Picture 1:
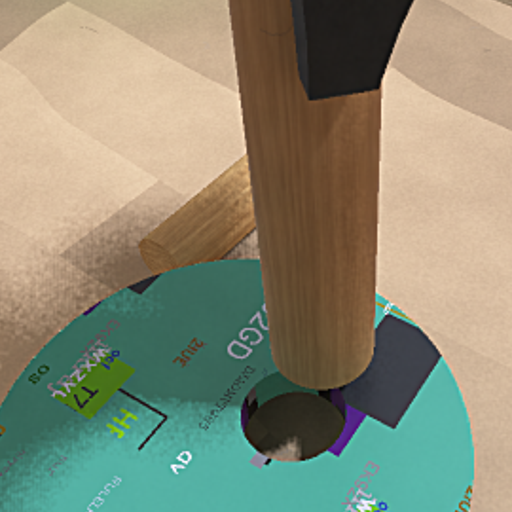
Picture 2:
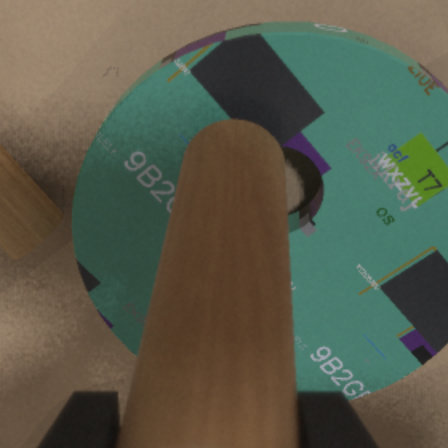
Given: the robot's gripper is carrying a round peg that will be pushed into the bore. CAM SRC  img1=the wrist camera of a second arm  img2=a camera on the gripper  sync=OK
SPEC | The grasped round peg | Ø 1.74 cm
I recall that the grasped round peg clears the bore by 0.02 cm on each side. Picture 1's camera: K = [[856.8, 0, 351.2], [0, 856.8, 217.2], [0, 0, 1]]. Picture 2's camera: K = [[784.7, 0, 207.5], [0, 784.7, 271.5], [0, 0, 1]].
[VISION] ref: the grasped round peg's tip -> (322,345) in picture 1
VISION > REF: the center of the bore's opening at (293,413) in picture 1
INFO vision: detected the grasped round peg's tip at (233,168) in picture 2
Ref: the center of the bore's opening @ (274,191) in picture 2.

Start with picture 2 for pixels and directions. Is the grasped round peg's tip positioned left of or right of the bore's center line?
Left
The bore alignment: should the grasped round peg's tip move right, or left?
Right
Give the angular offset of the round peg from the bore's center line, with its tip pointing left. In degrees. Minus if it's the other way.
1
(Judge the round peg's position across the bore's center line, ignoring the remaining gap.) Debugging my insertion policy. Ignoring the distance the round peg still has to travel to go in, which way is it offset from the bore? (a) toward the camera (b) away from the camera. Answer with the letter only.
a
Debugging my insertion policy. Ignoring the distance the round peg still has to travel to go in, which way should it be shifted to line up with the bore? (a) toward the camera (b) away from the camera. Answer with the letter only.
b
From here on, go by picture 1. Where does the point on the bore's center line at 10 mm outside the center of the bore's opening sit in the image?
(290,379)
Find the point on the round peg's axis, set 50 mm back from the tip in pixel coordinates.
(312,115)
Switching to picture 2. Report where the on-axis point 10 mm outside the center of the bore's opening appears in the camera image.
(274,216)
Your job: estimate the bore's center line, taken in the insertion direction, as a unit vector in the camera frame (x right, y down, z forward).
[0.08, -0.52, 0.85]
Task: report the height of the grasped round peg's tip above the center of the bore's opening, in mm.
6.8 mm
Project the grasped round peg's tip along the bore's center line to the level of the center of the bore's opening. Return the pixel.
(235,152)
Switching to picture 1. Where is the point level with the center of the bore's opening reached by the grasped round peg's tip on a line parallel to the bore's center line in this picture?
(323,368)
